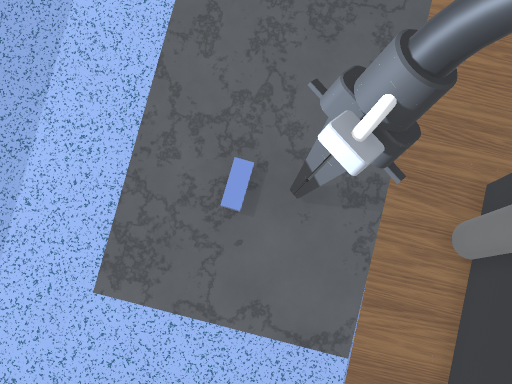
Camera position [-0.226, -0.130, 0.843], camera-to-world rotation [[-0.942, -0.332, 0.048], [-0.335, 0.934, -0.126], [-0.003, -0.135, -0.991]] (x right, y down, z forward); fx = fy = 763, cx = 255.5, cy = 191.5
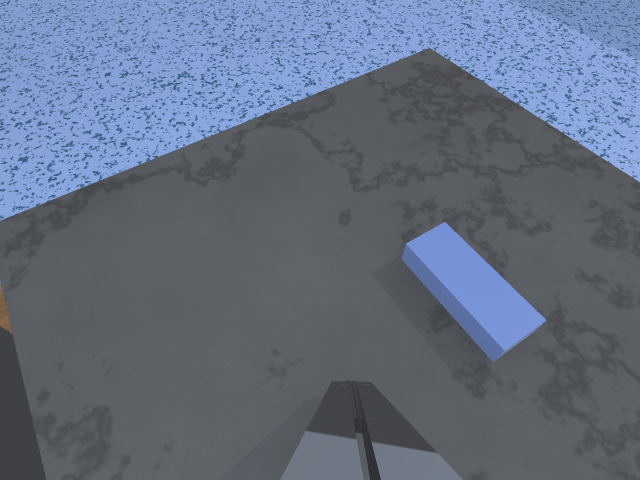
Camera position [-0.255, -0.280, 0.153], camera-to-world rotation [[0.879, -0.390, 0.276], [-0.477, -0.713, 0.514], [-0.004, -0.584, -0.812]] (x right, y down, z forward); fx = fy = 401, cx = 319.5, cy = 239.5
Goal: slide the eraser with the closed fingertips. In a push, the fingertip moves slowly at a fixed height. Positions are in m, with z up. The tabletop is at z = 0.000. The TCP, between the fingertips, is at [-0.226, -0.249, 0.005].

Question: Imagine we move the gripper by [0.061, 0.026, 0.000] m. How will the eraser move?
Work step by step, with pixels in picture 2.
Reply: The push goes from [350, 387] to [439, 264].
In picture 2, it goes mostly up.
The center of mass is at [467, 286].
The push's line passes left of the center of mass.
Pushing up, left of the center of mass, turns it clockwise.
Answer: It slides, and turns clockwise by about 30° (seen from above).
